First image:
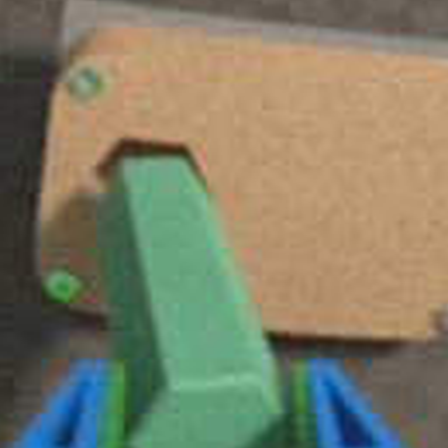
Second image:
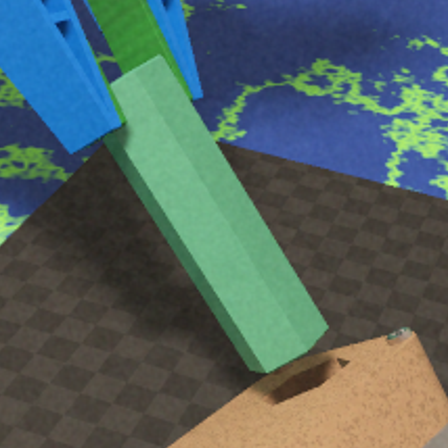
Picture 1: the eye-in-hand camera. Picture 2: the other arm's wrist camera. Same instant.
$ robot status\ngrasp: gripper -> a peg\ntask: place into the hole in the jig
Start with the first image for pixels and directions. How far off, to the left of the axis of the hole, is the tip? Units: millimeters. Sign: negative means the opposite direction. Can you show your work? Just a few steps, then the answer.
Tip at (152, 204), hole at (147, 192)
Gap along the axis ≈ 7.7 mm
Pushed straight in, it lands at (153, 186)
Its miss has a component of 5.9 px to the right
Scale that way ≈ 5.77 px/mm
Offset = 5.9 / 5.77 = 1.0 mm
So: -1.0
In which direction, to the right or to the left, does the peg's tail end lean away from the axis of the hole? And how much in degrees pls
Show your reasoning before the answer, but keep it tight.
Tip at (152, 204)
50 mm back along its center line: (192, 361)
If it were straight, that would be at (151, 358)
The difference has a component of 40.7 px to the right
At about 7.88 px/mm, that's 40.7 / 7.88 = 5.2 mm
Its tail end leans asin(5.2 / 50) = 6° that way, so its tip points to the left
So: Right, 6°
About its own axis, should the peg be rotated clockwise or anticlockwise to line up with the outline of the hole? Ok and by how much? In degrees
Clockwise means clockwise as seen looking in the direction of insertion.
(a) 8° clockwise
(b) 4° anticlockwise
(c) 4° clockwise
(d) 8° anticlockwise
a
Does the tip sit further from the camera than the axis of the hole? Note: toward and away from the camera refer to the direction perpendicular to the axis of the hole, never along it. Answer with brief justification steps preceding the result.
The first image: tip at (152, 204), hole at (147, 192)
The second image: tip at (290, 351), hole at (305, 380)
Let g be the gap along the axis, d the offset away from the first image's camera, and s the offset to the right in the first image
s ≈ 1.0 mm
In the first image it looks 2.1 mm out along the axis: 0.4 g + 0.92 d - 0.01 s = 2.1
In the second image it looks 7.2 mm out along the axis: 0.98 g + 0.14 d - 0.16 s = 7.2
Solving: g = 7.7 mm, d = -1.0 mm
So: No
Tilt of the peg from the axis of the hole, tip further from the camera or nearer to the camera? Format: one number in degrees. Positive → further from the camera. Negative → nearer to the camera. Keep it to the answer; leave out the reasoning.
-1
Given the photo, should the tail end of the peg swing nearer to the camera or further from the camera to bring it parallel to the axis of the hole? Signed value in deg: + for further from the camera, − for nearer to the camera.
-1
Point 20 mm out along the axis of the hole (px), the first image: (146, 241)
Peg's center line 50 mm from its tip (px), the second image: (168, 156)
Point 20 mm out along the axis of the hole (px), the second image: (264, 302)
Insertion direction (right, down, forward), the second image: [0.46, 0.87, 0.16]
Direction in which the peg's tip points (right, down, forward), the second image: [0.52, 0.82, 0.23]
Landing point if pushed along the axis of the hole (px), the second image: (306, 382)
